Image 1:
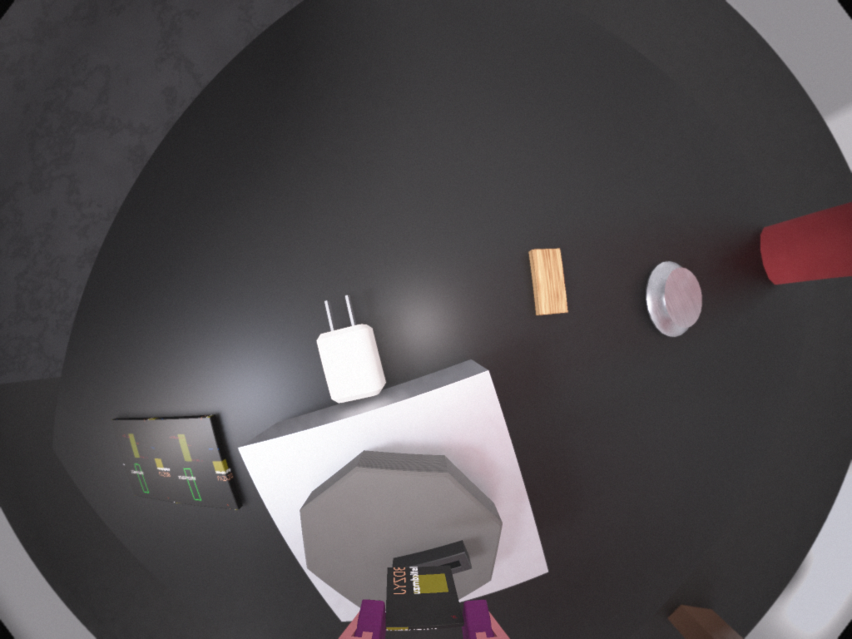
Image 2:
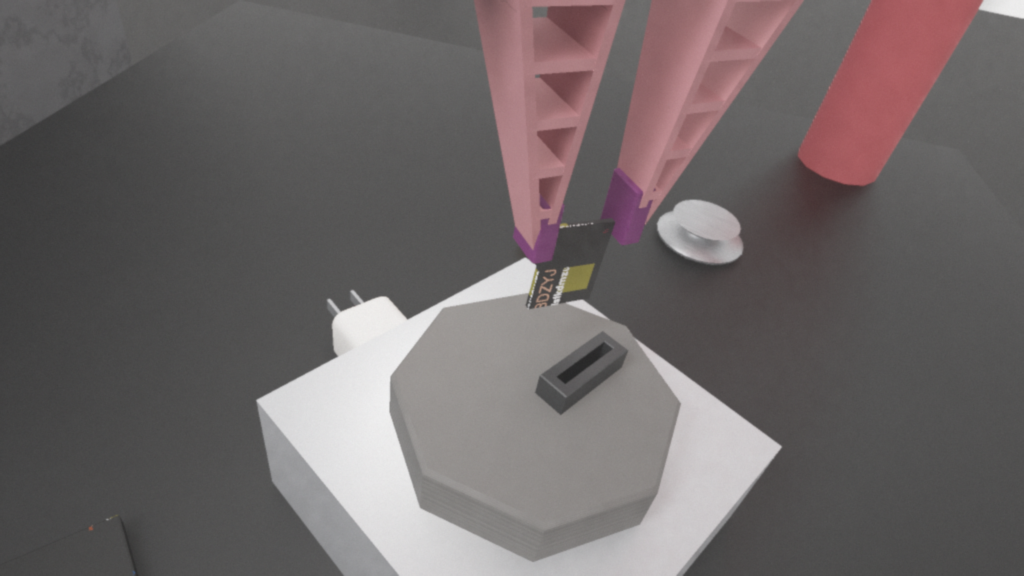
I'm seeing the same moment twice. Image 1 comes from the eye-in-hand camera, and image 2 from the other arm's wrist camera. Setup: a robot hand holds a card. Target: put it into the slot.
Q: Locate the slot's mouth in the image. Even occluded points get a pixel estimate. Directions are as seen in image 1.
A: (432, 571)
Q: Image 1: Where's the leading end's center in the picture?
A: (418, 568)
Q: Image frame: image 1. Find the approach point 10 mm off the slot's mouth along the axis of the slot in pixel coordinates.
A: (432, 585)
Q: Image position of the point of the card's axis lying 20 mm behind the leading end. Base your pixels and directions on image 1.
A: (422, 603)
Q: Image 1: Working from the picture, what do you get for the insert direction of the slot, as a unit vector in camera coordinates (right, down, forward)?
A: [-0.02, 0.02, 1.00]
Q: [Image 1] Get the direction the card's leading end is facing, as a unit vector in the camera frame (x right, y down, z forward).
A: [-0.08, 0.05, 1.00]
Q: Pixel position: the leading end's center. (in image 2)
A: (557, 302)
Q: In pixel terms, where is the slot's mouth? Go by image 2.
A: (585, 361)
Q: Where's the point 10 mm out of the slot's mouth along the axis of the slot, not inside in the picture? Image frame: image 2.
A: (592, 341)
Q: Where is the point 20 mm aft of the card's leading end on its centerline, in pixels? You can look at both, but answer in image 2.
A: (572, 254)
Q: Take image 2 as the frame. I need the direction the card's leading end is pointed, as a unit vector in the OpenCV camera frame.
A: [-0.19, 0.77, 0.61]
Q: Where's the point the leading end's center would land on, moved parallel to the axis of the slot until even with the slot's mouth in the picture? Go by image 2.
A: (549, 333)
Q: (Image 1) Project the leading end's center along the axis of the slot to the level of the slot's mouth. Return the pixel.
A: (418, 546)
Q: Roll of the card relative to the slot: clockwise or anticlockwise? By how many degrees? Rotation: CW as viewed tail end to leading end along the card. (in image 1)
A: Clockwise, 19 degrees
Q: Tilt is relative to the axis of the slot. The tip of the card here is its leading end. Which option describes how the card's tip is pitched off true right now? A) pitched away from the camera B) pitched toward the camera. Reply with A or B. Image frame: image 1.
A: A
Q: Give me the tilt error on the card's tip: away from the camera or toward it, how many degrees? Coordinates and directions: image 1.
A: Away from the camera, 2°
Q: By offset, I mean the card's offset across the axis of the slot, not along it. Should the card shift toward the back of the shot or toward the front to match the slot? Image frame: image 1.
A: Toward the back
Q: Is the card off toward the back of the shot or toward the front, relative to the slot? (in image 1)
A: Toward the front
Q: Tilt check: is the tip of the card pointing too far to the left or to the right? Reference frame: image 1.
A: left
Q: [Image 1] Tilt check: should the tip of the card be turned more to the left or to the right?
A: right
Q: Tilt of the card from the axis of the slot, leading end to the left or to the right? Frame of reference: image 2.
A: Left
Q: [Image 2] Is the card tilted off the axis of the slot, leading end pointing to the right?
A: No
